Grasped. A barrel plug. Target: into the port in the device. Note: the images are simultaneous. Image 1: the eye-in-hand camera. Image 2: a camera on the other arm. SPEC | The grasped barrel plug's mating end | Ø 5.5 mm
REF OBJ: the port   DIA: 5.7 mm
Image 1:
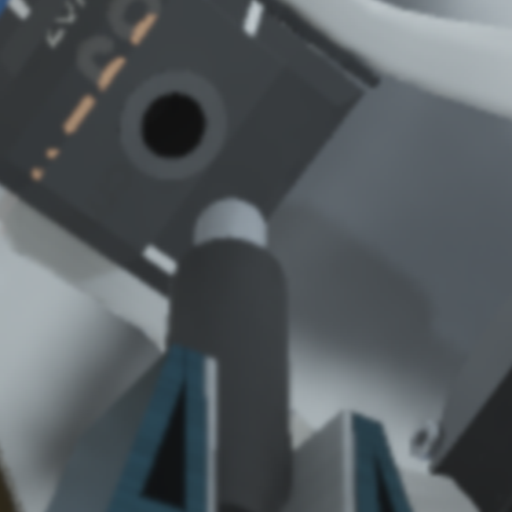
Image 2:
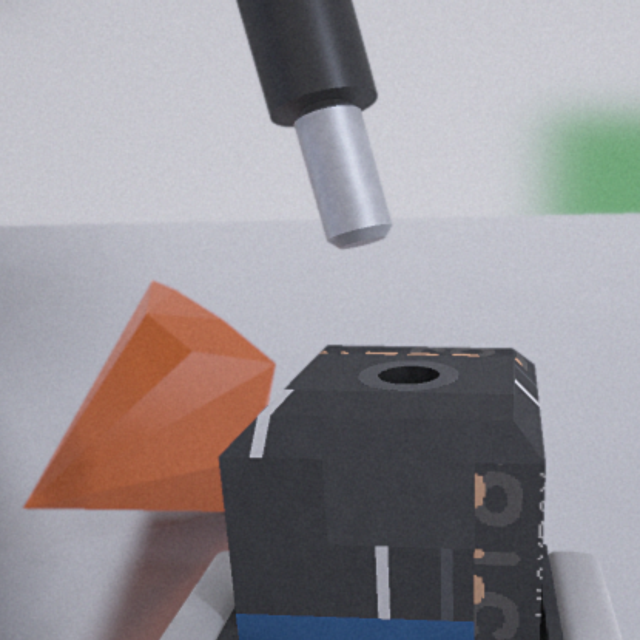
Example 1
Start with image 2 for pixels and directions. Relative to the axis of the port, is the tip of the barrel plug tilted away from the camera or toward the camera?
toward

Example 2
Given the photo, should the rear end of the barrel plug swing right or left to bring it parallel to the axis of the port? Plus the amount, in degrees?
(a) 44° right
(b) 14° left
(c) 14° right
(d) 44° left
c

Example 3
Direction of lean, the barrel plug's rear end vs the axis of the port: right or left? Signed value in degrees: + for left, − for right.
14

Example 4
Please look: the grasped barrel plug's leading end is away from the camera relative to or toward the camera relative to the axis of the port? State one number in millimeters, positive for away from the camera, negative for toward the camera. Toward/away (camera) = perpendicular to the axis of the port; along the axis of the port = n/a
-3.4
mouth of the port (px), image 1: [173, 125]
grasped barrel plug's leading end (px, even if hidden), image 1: [230, 227]
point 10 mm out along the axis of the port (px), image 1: [207, 160]
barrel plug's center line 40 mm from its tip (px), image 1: [221, 506]
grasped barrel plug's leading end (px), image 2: [362, 243]
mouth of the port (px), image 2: [409, 375]
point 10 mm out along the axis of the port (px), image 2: [406, 266]
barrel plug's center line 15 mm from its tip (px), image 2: [310, 57]
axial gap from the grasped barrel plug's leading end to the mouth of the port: 12.5 mm
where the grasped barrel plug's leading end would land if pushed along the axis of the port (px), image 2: [368, 388]
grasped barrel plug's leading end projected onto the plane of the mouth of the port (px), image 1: [187, 180]
